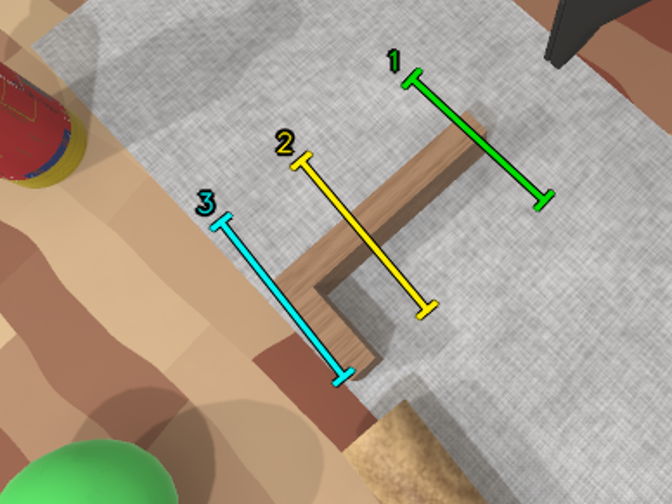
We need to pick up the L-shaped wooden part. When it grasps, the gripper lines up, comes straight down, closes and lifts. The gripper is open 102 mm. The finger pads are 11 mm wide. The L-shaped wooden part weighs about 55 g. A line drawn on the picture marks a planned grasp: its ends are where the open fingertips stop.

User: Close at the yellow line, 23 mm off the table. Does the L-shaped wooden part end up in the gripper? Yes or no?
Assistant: Yes
